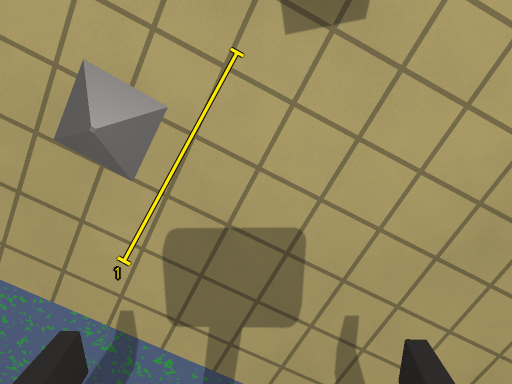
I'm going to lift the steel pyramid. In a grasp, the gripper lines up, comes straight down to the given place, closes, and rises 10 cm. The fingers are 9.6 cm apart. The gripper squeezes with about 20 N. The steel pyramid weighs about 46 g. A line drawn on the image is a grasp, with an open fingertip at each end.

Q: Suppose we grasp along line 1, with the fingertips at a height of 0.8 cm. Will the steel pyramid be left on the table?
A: Yes

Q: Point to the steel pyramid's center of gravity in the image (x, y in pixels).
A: (105, 125)
